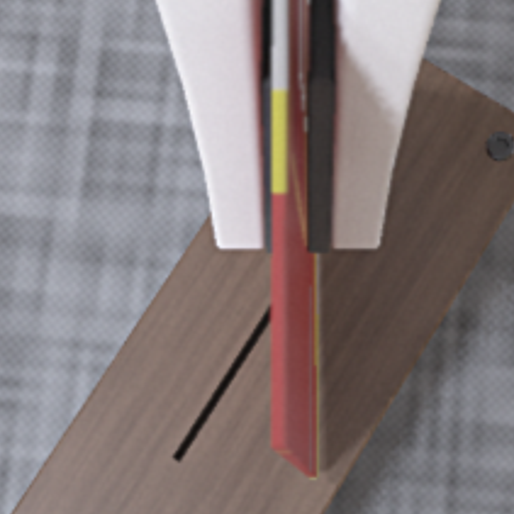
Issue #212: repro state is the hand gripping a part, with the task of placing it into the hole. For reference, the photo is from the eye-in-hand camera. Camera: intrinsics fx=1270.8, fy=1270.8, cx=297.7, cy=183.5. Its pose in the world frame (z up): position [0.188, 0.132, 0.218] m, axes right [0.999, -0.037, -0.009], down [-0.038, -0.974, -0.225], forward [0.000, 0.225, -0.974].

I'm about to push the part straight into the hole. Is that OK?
No. Twist the part 32° clockwise, as seen from its tail end. Move the part 3.4 mm to the left and 1.6 mm toward the bottom of the picture. Then slide it straight in.
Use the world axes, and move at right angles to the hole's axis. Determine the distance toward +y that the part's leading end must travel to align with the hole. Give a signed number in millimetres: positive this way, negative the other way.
-1.5
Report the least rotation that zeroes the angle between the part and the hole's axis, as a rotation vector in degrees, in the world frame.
[1, 2, 0]
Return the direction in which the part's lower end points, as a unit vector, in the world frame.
[0.03, -0.03, -1.00]
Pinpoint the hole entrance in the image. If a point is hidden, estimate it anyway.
[289, 283]
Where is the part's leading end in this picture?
[314, 269]
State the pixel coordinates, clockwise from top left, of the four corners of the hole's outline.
[387, 121], [395, 125], [184, 456], [176, 450]
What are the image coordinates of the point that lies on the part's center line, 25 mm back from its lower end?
[308, 229]
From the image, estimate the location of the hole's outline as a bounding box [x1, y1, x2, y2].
[176, 121, 395, 456]
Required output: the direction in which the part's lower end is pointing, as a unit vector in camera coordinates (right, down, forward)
[0.04, 0.25, 0.97]
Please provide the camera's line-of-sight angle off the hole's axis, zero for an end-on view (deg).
9°
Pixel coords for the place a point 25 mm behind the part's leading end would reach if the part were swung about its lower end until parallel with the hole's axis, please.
[315, 234]
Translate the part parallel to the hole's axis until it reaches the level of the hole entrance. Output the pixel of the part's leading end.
[314, 271]
